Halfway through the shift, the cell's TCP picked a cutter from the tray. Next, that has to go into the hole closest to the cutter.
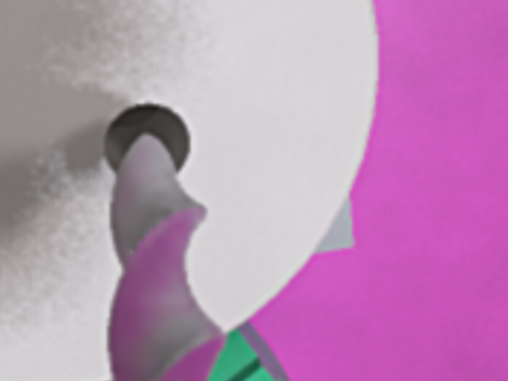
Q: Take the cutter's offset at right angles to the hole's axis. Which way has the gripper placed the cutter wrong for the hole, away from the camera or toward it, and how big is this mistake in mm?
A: Away from the camera, 1 mm.
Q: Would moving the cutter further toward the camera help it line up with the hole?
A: Yes
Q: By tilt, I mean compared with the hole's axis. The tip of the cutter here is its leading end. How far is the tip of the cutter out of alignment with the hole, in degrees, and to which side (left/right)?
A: 6 degrees, right
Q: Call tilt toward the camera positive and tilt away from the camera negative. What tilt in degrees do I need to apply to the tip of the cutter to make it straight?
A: -2°
